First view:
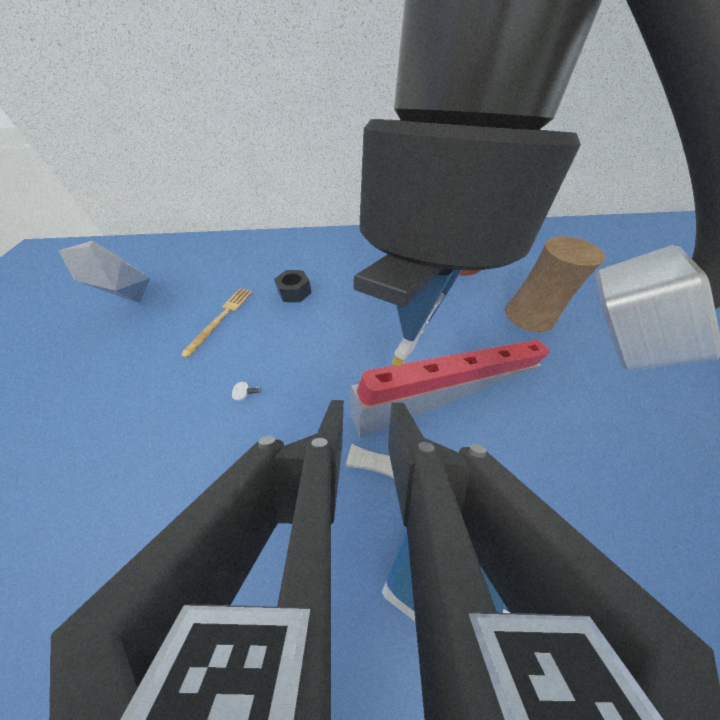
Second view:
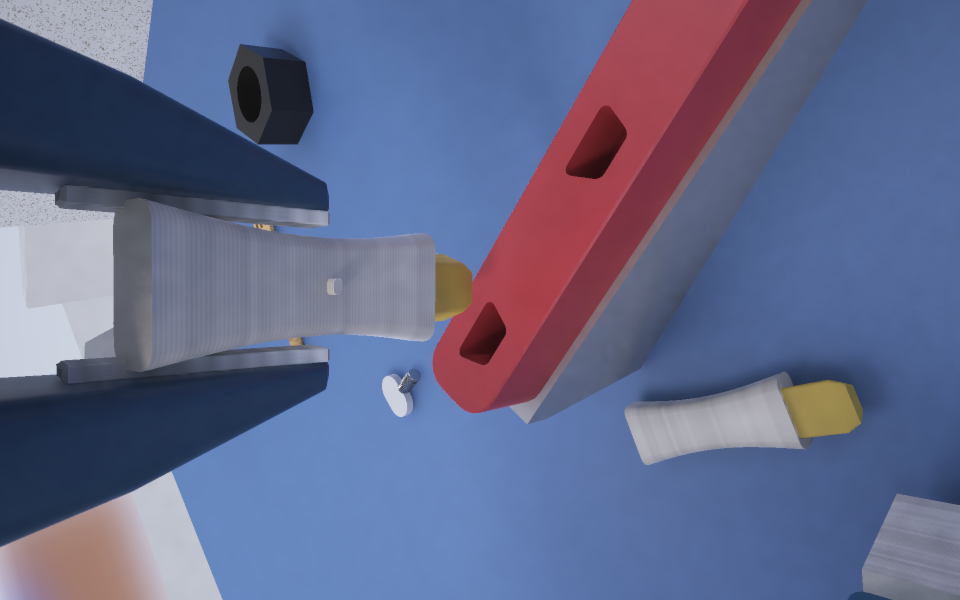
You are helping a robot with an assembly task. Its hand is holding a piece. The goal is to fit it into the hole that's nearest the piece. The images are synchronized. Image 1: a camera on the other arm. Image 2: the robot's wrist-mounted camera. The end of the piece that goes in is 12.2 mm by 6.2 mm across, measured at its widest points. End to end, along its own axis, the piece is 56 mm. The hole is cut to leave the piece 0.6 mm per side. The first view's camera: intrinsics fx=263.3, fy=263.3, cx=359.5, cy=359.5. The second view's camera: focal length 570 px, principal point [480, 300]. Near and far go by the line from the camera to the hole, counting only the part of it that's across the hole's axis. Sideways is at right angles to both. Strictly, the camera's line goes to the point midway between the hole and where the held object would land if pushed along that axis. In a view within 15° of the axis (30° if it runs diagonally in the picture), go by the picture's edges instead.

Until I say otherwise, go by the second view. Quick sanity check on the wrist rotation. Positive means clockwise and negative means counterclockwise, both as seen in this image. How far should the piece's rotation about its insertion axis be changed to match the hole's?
34°

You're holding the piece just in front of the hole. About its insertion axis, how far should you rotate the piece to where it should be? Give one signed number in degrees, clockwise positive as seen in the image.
+34°

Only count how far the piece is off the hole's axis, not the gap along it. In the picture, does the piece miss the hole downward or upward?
It misses upward in the picture.

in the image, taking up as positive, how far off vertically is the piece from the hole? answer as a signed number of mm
+9 mm

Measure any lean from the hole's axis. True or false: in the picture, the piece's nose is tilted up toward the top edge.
True

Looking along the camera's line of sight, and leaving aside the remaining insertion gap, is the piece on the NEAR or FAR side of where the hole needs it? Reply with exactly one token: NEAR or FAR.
NEAR
